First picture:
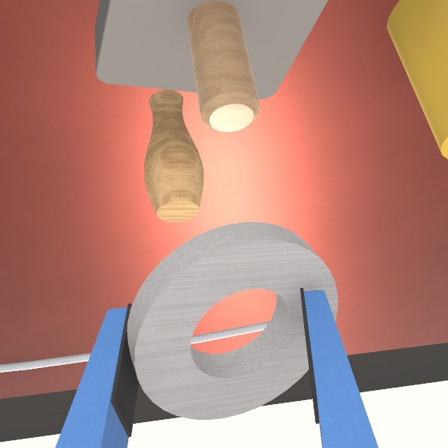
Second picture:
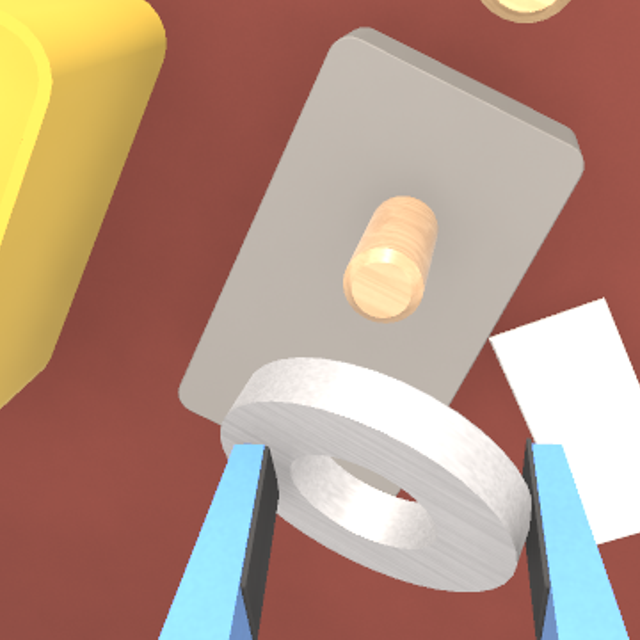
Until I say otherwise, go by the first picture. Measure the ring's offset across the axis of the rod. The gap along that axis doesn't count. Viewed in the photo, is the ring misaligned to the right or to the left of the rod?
Left
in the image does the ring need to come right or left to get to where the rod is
right
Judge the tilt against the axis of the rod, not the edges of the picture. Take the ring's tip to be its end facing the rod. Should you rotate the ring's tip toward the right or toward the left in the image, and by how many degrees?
Toward the right, 16°
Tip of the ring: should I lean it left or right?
Right.
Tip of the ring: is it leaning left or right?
Left.
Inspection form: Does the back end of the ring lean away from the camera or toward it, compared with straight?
The back end leans 28° toward the camera.
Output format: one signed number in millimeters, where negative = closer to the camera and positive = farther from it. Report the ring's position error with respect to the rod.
-2
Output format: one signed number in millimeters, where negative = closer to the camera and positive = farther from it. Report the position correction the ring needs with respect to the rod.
2
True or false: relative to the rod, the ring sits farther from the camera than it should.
False
